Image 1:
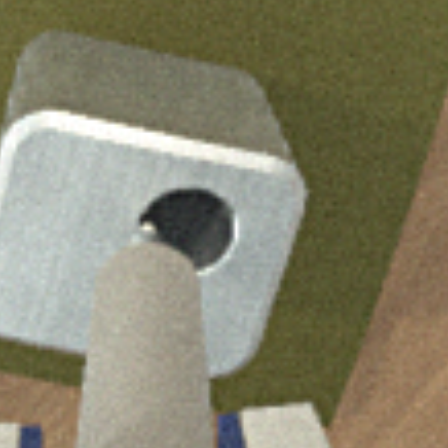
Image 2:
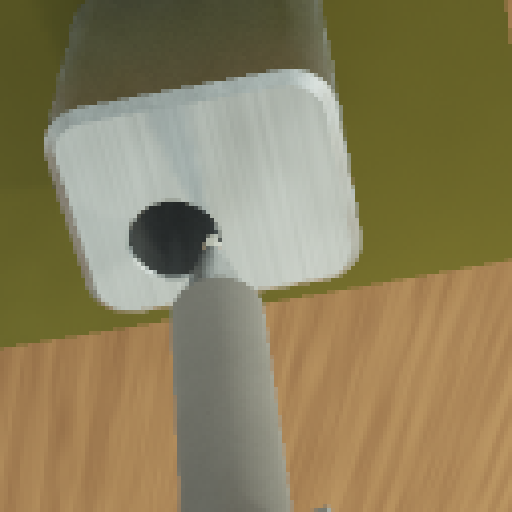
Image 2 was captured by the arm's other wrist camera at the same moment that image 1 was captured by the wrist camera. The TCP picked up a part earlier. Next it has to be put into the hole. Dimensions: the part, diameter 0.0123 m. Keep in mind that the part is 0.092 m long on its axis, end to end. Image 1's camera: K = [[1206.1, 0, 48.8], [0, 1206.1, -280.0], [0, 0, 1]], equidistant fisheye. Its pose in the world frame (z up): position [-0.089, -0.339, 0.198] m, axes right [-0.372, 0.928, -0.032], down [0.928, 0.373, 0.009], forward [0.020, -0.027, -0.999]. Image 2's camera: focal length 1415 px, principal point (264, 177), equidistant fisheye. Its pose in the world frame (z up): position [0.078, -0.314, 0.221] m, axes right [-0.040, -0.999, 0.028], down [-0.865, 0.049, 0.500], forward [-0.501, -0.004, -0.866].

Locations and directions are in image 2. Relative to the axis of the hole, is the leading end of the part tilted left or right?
Left
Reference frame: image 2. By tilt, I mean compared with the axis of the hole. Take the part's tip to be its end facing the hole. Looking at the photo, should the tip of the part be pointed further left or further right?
It should be pointed further right.
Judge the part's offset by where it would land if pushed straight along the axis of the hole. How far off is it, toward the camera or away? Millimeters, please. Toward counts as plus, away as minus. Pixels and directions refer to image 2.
+1.3 mm
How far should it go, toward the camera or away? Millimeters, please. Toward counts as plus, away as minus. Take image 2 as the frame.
-1.3 mm
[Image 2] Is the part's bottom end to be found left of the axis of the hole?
No
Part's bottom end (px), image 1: (147, 228)
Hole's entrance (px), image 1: (187, 232)
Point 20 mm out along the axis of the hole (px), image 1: (199, 302)
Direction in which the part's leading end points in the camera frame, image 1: [0.08, 0.02, 1.00]
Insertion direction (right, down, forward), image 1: [0.03, -0.01, 1.00]
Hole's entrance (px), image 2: (173, 240)
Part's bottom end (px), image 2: (210, 238)
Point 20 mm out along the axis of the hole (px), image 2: (169, 322)
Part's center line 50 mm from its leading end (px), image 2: (232, 475)
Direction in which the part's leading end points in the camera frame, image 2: [-0.08, -0.50, 0.86]
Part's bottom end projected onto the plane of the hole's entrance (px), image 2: (210, 234)
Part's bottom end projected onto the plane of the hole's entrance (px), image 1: (147, 225)
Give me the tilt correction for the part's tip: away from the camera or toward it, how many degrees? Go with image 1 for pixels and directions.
Toward the camera, 1.9°
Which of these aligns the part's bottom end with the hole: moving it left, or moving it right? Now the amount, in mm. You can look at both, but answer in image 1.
Right, 5.0 mm
